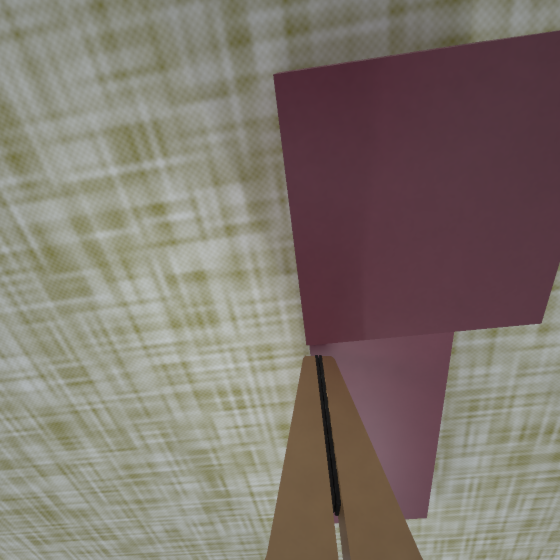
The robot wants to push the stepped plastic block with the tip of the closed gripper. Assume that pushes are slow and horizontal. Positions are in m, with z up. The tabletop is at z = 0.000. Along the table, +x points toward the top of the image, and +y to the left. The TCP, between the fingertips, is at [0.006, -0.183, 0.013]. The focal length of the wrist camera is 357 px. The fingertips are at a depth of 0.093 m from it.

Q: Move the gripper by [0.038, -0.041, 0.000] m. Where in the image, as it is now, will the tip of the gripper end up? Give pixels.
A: [530, 224]

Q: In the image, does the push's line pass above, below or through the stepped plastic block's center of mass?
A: Through it

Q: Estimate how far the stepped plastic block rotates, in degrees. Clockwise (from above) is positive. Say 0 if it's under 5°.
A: 0

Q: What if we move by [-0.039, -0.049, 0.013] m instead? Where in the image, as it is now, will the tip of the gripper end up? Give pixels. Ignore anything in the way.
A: [486, 496]
